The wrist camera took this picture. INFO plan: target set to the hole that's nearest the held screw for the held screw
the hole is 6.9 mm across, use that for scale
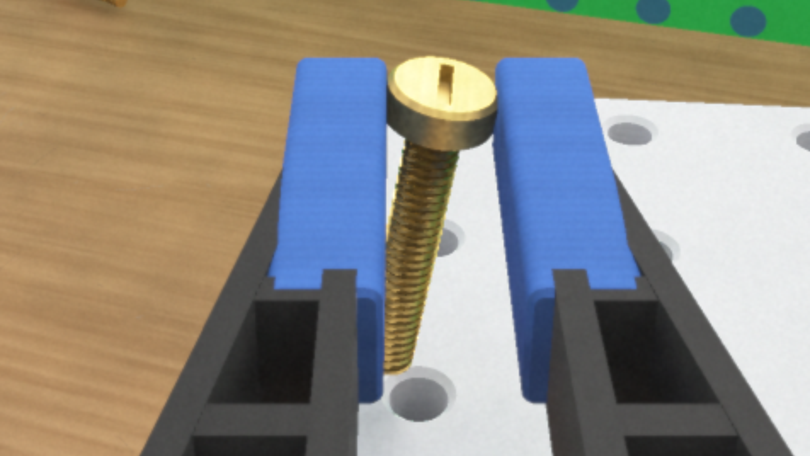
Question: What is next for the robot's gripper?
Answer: Swing the held screw's upper end 9.4 degrees left, pivoting on its tip. Move the held screw 3.6 mm right. Then guide it straight in.
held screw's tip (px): [386, 357]
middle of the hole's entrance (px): [418, 393]
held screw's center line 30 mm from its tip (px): [433, 138]
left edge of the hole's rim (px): [388, 393]
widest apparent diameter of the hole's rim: 60 px
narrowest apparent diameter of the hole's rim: 44 px
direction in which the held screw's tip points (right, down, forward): [-0.16, 0.87, 0.46]
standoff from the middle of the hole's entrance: 5.0 mm
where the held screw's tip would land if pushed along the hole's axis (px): [387, 390]
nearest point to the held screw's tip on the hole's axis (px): [419, 360]
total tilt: 9.4 degrees
